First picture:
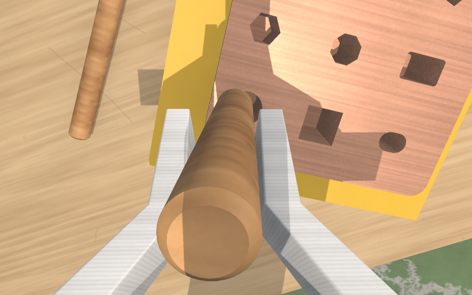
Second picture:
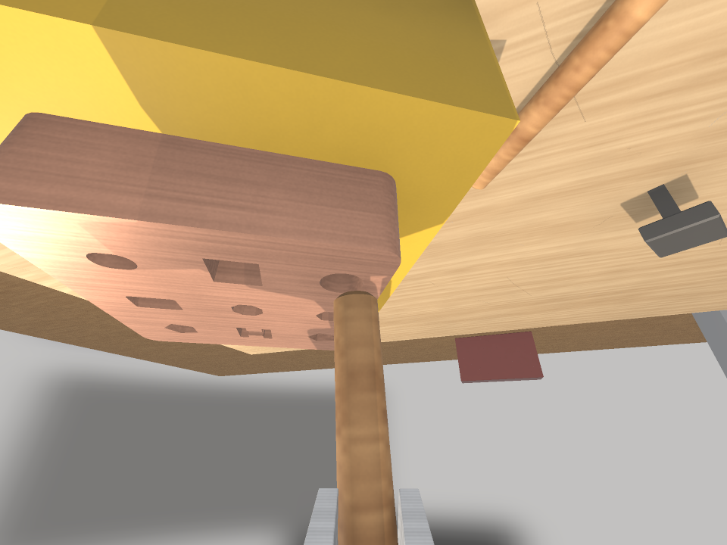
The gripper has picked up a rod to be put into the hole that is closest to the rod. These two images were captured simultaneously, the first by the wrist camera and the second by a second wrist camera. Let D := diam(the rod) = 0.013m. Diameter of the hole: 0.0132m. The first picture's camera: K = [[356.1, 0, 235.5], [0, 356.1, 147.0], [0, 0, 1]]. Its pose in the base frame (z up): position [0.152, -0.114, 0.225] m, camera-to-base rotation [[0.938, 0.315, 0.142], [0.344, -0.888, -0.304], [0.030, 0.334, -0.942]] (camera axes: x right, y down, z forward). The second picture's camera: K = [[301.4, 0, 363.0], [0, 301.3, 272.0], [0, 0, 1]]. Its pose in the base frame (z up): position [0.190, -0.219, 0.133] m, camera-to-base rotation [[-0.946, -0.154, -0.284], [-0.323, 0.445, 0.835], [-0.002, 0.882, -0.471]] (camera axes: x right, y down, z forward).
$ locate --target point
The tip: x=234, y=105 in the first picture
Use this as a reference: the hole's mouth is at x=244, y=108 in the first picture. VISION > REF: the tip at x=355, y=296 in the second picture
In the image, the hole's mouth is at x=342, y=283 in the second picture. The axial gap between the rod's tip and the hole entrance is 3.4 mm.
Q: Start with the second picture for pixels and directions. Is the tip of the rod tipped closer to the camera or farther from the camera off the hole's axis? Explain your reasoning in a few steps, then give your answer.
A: Tip at x=355, y=296
50 mm back along its center line: x=366, y=503
If it were straight, that would be at x=351, y=506
The difference has a component of 2.2 px farther from the camera
At about 0.96 px/mm, that's 2.2 / 0.96 = 2.3 mm
Its back end leans asin(2.3 / 50) = 3° that way, so its tip points closer to the camera
Answer: Closer

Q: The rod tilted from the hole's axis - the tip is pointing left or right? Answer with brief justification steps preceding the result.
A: Tip at x=355, y=296
50 mm back along its center line: x=366, y=503
If it were straight, that would be at x=351, y=506
The difference has a component of 14.7 px right
At about 4.49 px/mm, that's 14.7 / 4.49 = 3.3 mm
Its back end leans asin(3.3 / 50) = 4° that way, so its tip points left
Answer: Left

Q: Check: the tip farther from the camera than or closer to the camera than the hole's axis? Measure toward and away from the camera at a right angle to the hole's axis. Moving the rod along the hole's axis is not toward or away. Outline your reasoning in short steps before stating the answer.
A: The second picture: tip at x=355, y=296, hole at x=342, y=283
The first picture: tip at x=234, y=105, hole at x=244, y=108
Let g be the gap along the axis, d the offset away from the second picture's camera, and s the offset to the right in the second picture
s ≈ 4.0 mm
In the second picture it looks 3.7 mm out along the axis: 0.9 g + 0.44 d - 0.01 s = 3.7
In the first picture it looks -1.8 mm out along the axis: 0.24 g - 0.93 d - 0.3 s = -1.8
Solving: g = 3.4 mm, d = 1.5 mm
Answer: Farther
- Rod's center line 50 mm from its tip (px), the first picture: x=227, y=143
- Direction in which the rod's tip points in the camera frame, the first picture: [0.03, -0.29, 0.96]
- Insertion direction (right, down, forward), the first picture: [-0.03, -0.33, 0.94]
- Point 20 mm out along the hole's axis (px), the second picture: x=339, y=351
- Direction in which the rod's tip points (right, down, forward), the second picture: [-0.06, -0.90, 0.43]
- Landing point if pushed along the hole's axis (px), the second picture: x=355, y=286
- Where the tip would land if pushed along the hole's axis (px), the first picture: x=234, y=103

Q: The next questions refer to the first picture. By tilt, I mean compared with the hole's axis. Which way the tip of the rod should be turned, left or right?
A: It should be turned to the left.
